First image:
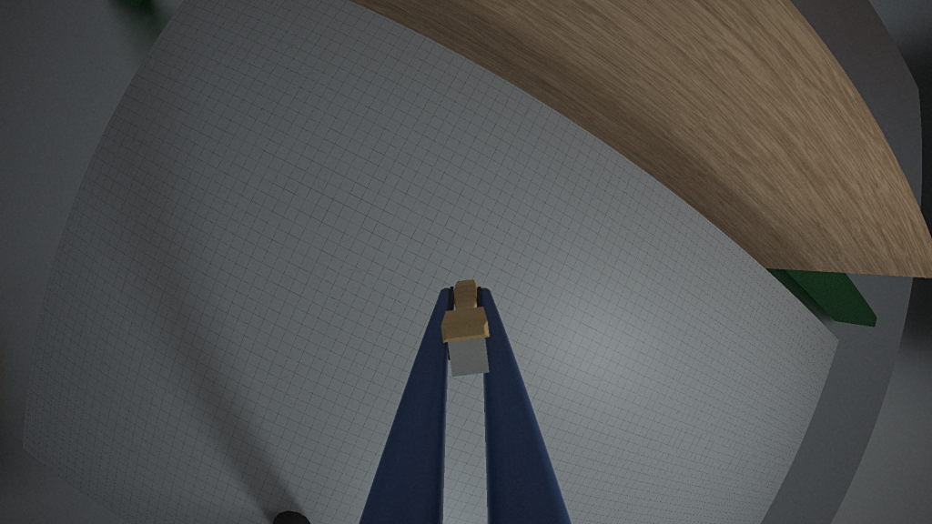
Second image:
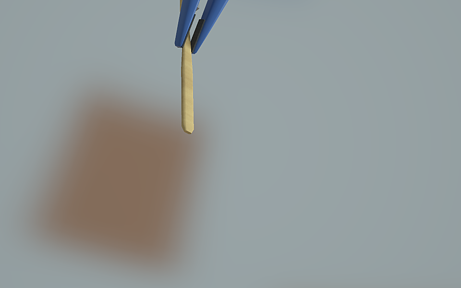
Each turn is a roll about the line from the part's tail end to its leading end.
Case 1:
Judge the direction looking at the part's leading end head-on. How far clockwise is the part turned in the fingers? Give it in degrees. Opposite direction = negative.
+7
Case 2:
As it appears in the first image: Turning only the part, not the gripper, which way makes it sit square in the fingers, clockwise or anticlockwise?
clockwise
